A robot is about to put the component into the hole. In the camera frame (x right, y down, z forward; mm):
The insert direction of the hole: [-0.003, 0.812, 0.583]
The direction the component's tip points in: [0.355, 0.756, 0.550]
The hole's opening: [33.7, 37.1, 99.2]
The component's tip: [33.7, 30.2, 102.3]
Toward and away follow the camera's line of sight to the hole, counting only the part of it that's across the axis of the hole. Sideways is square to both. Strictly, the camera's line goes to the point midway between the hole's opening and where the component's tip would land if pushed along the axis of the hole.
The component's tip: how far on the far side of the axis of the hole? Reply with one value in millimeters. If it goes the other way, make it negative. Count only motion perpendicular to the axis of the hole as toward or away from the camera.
6

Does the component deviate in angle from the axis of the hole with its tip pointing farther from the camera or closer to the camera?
Farther

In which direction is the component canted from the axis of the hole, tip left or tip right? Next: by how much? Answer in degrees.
Right, 18 deg

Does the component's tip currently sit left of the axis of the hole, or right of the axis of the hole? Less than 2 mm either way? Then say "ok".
Left
